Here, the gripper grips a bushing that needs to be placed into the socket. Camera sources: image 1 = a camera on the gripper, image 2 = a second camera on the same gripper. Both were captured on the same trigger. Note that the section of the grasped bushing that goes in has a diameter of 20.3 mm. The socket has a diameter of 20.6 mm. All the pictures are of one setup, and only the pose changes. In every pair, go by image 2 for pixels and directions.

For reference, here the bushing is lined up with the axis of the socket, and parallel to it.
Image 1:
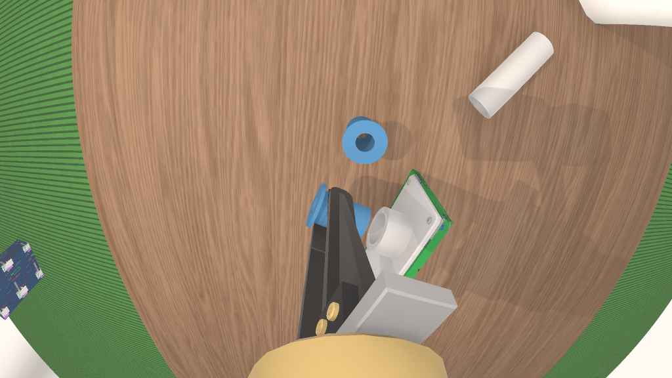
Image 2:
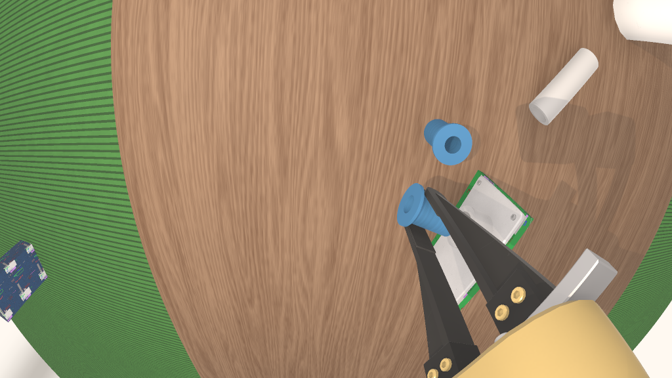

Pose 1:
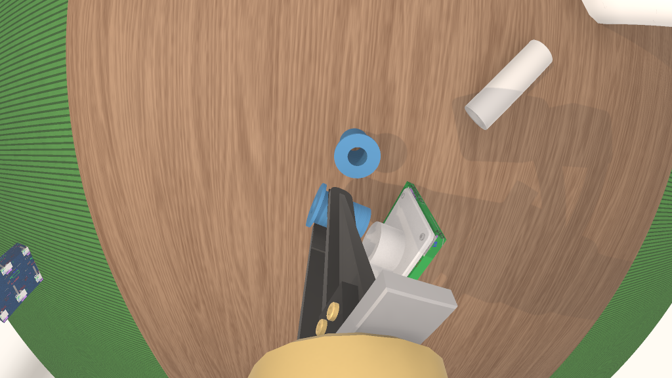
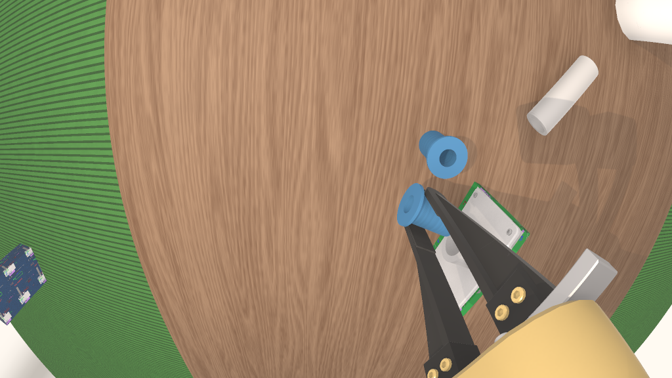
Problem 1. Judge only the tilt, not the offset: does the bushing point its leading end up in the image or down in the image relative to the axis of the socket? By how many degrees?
0°
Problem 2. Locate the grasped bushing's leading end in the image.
(449, 221)
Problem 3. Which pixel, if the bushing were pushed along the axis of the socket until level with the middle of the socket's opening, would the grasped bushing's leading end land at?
(458, 225)
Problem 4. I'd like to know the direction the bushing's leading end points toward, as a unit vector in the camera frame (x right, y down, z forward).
[0.91, 0.37, 0.16]

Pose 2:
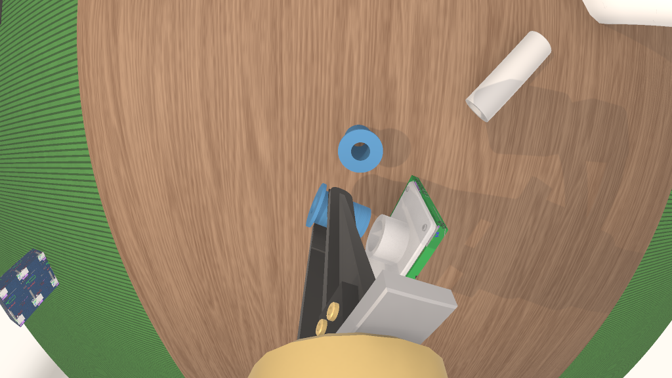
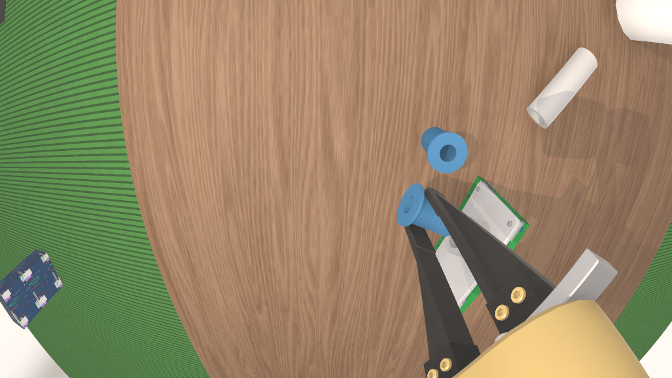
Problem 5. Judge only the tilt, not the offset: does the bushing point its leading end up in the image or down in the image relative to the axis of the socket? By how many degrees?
Down, 1°
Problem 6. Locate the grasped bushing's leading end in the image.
(449, 221)
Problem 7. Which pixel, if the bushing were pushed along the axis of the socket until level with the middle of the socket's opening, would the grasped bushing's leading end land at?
(462, 226)
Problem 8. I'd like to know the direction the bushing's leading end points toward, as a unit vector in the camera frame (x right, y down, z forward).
[0.91, 0.37, 0.17]

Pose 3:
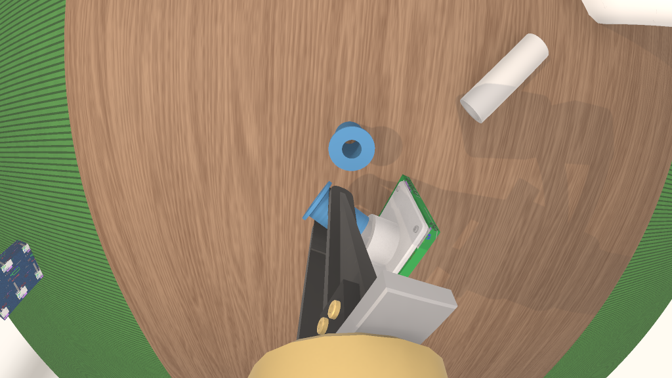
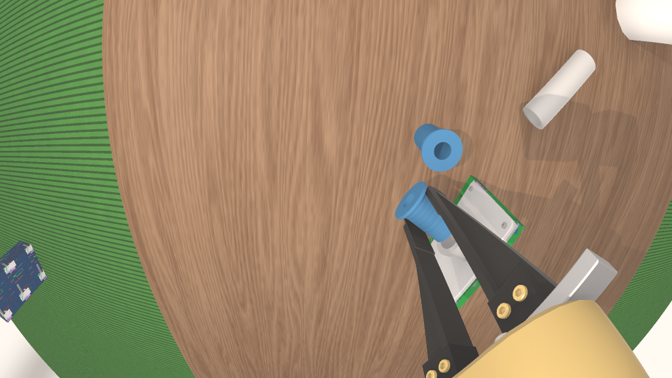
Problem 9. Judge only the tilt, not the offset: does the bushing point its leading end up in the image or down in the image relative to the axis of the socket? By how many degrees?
Down, 14°
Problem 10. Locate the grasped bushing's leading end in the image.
(446, 228)
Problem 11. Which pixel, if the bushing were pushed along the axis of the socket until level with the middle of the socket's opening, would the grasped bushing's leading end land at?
(452, 231)
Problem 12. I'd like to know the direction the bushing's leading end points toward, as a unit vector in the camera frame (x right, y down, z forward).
[0.80, 0.59, 0.07]
